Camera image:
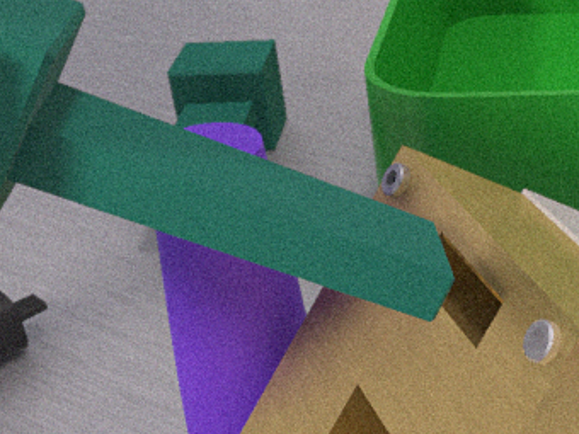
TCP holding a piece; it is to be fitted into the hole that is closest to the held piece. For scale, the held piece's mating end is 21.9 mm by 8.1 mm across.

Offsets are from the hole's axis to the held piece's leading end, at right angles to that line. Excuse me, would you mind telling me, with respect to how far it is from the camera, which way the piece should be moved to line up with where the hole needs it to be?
Farther from the camera
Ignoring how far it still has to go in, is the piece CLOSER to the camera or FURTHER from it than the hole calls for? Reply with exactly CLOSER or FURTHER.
CLOSER
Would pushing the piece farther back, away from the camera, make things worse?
No
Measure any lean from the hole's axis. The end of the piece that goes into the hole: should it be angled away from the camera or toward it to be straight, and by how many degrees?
Away from the camera, 18°
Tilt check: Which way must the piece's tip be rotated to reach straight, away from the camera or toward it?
The tip must be rotated 18° away from the camera.
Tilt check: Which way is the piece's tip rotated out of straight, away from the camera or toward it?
The tip is rotated 18° toward the camera.
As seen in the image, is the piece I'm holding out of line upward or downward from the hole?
upward
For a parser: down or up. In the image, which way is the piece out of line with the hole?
up
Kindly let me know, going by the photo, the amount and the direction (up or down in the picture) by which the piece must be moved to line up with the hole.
Down, 2.2 mm
